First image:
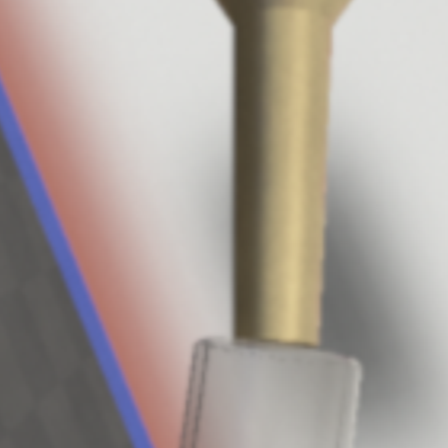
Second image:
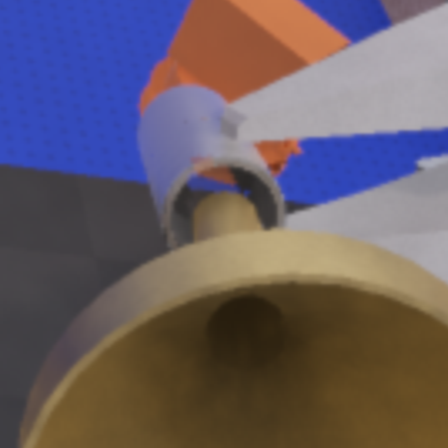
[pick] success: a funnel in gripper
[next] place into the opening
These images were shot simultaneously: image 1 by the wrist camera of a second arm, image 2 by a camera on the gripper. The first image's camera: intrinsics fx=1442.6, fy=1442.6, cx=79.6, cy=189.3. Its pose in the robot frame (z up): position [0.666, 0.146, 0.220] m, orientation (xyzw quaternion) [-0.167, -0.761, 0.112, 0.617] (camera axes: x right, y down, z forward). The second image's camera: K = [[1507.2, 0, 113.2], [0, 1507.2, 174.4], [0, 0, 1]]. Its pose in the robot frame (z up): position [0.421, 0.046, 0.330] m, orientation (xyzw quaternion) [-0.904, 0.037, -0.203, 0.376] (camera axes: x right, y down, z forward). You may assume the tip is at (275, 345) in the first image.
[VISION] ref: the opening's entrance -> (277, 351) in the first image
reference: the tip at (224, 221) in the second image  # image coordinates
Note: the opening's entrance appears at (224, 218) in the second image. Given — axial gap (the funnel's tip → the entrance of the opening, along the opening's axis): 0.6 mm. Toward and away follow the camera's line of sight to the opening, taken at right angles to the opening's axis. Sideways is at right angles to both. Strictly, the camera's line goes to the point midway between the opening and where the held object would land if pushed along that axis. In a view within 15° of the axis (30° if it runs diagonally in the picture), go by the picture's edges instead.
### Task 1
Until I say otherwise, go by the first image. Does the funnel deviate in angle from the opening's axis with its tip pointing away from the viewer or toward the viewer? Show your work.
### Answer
Tip at (275, 345)
30 mm back along its center line: (281, 71)
If it were straight, that would be at (310, 70)
The difference has a component of 2.1 px away from the viewer
At about 2.6 px/mm, that's 2.1 / 2.6 = 0.8 mm
Its rear end leans asin(0.8 / 30) = 2° that way, so its tip points toward the viewer
Final answer: toward
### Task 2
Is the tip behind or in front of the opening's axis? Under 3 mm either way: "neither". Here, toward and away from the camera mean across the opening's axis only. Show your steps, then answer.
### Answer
The first image: tip at (275, 345), opening at (277, 351)
The second image: tip at (224, 221), opening at (224, 218)
Let g be the gap along the axis, d the offset away from the first image's camera, and s the offset to the right in the first image
s ≈ -0.3 mm
In the first image it looks 0.6 mm out along the axis: 1.0 g - 0.09 d = 0.6
In the second image it looks -0.1 mm across the axis (right is positive): -0.84 d + 0.55 s = -0.1
Solving: g = 0.6 mm, d = -0.1 mm
Final answer: neither
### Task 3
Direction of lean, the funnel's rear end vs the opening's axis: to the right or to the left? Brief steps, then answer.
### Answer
Tip at (275, 345)
30 mm back along its center line: (281, 71)
If it were straight, that would be at (310, 70)
The difference has a component of 28.9 px to the left
At about 9.28 px/mm, that's 28.9 / 9.28 = 3.1 mm
Its rear end leans asin(3.1 / 30) = 6° that way, so its tip points to the right
Final answer: left
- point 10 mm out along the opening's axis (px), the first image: (289, 257)
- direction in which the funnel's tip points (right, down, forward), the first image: [-0.05, 0.97, -0.22]
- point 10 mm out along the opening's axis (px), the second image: (233, 238)
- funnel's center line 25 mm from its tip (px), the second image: (239, 296)
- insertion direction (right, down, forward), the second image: [-0.05, -0.24, 0.97]
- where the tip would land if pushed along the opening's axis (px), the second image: (224, 220)
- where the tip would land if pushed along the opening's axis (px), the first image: (274, 351)
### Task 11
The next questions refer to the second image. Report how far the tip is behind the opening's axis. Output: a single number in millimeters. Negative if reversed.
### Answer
0.3
